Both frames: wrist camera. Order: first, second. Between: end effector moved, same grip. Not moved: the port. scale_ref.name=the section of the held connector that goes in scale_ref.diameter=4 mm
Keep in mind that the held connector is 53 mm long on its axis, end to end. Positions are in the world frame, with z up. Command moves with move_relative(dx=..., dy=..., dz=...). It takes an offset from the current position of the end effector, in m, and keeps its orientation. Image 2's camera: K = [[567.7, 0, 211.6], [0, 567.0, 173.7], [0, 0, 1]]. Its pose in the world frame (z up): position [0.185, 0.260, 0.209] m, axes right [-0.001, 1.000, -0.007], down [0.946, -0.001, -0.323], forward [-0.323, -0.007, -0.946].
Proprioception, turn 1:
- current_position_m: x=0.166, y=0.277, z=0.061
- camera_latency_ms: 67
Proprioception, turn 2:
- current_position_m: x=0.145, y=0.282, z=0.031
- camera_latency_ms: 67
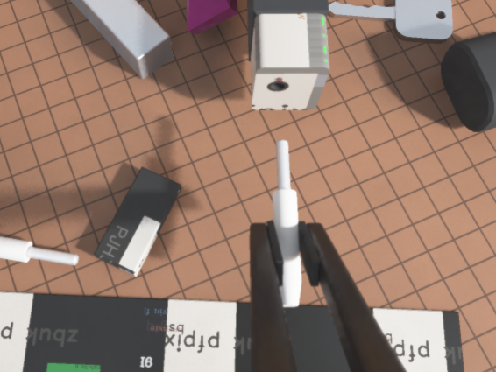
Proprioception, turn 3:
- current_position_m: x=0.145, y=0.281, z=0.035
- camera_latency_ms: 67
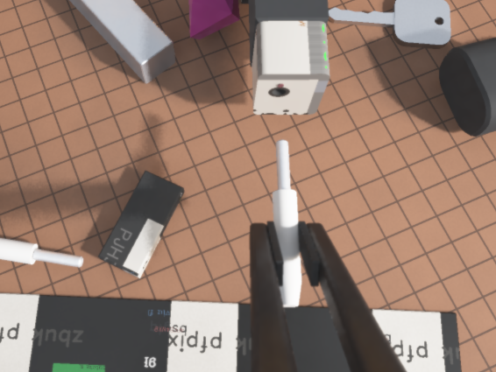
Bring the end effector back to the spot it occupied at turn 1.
move_relative(dx=0.021, dy=-0.004, dz=0.026)
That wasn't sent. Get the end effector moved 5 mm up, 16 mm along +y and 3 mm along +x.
move_relative(dx=0.003, dy=0.016, dz=0.005)
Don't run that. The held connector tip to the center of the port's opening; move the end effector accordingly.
move_relative(dx=-0.018, dy=0.000, dz=0.000)
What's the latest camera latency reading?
67 ms
